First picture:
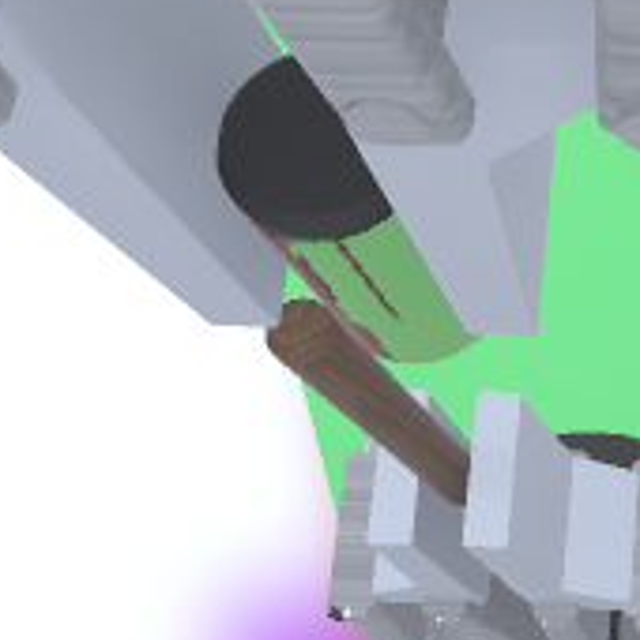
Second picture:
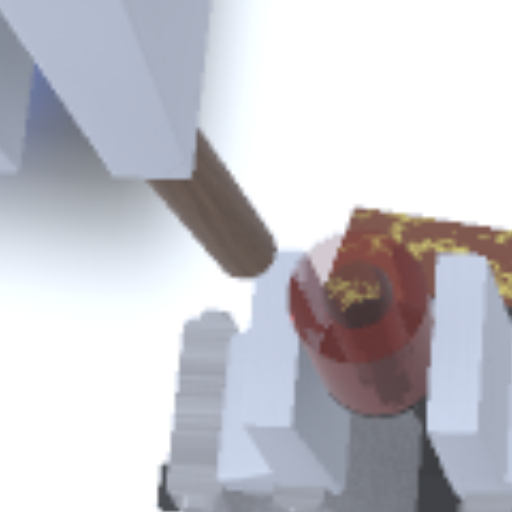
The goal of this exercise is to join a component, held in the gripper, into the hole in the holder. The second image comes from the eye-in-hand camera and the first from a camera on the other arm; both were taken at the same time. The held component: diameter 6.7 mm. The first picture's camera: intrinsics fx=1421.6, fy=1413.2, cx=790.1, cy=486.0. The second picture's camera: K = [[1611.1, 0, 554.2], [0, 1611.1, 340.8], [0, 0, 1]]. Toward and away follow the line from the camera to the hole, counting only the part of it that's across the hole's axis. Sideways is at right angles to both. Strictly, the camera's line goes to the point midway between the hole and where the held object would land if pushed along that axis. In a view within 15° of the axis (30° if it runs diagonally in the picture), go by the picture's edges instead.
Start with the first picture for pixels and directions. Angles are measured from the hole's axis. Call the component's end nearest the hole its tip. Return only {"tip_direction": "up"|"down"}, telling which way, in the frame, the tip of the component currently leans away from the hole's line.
{"tip_direction": "down"}
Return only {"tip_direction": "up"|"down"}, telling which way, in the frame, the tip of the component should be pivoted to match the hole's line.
{"tip_direction": "up"}
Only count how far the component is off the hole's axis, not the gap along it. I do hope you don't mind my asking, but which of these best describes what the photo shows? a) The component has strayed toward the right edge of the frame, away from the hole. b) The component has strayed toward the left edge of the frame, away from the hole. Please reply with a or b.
b
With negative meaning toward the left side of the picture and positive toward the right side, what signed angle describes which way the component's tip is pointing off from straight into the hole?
+2°
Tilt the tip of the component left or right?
Left
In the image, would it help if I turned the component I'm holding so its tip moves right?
No
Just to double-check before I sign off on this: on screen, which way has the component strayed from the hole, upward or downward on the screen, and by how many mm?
Downward, 3.1 mm
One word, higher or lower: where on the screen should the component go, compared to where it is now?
higher
